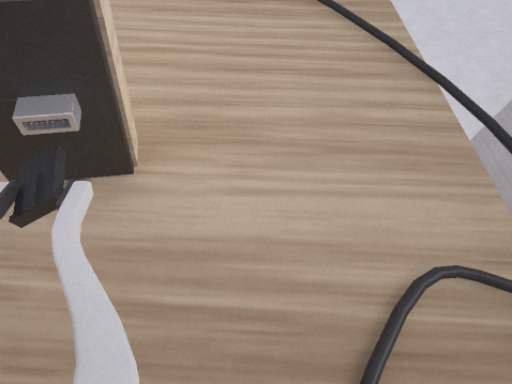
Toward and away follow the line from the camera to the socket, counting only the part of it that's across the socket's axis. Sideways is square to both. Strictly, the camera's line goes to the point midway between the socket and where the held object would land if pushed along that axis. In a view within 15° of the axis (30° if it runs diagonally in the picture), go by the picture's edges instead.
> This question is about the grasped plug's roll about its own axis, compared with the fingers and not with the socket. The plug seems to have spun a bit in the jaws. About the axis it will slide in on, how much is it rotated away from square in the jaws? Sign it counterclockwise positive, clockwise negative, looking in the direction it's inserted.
26.7°
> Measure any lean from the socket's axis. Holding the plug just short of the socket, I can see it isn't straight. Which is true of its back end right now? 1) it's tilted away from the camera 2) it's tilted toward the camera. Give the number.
2
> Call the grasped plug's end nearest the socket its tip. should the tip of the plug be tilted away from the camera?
no
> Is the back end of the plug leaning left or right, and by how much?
Right, 2.5°
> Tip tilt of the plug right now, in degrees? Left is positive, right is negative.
+2.5°
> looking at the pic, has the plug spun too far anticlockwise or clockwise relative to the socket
anticlockwise
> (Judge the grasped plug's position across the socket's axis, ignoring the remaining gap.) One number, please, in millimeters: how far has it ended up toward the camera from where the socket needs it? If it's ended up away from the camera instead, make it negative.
-2.1 mm
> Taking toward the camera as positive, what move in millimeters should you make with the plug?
2.1 mm
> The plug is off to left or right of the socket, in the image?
Right
